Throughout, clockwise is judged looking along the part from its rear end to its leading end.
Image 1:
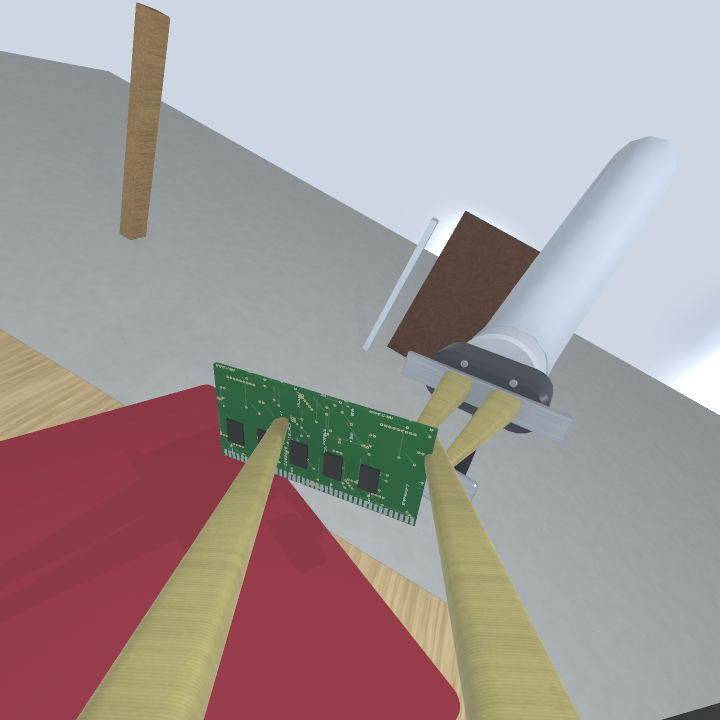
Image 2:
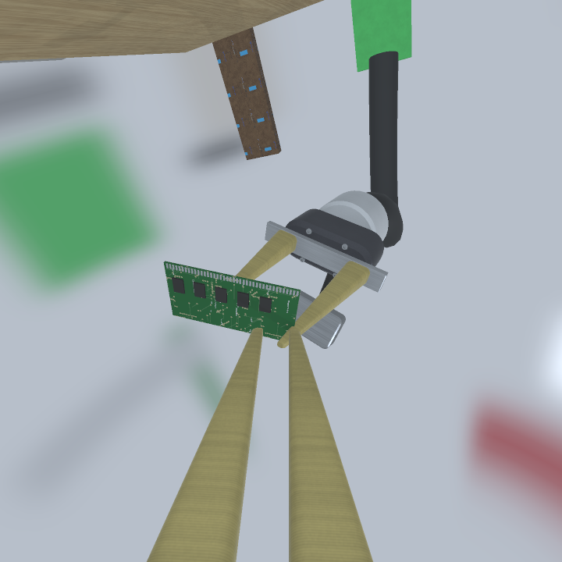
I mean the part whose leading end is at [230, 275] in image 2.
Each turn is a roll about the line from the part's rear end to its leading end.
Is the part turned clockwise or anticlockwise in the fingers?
clockwise
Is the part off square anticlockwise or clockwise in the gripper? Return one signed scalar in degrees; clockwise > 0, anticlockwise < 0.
19.4
